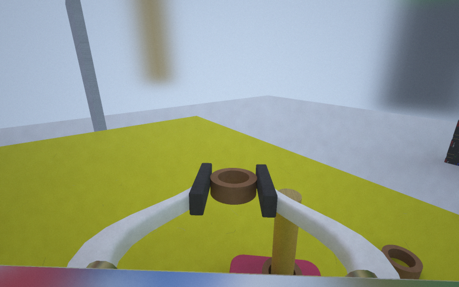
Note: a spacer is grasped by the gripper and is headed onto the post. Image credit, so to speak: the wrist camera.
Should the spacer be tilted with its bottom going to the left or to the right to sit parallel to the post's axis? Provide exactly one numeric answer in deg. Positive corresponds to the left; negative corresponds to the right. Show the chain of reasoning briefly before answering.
Bottom at [233, 192]
10 mm back along its center line: [233, 173]
If it were straight, that would be at [233, 173]
The difference has a component of 0.4 px to the right
At about 2.16 px/mm, that's 0.4 / 2.16 = 0.2 mm
Its top leans asin(0.2 / 10) = 1° that way, so its bottom points to the left
So: -1

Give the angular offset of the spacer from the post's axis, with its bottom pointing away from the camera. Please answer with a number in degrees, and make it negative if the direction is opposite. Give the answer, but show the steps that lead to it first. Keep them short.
Bottom at [233, 192]
10 mm back along its center line: [233, 173]
If it were straight, that would be at [233, 173]
The difference has a component of 0.9 px further from the camera
At about 1.07 px/mm, that's 0.9 / 1.07 = 0.8 mm
Its top leans asin(0.8 / 10) = 5° that way, so its bottom points nearer to the camera
So: -5
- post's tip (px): [288, 195]
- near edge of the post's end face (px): [290, 202]
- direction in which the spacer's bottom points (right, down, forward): [-0.02, 0.97, 0.26]
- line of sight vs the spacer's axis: 62°
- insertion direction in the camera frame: [0.01, 0.94, 0.33]
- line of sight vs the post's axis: 58°
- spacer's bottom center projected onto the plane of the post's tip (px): [233, 195]
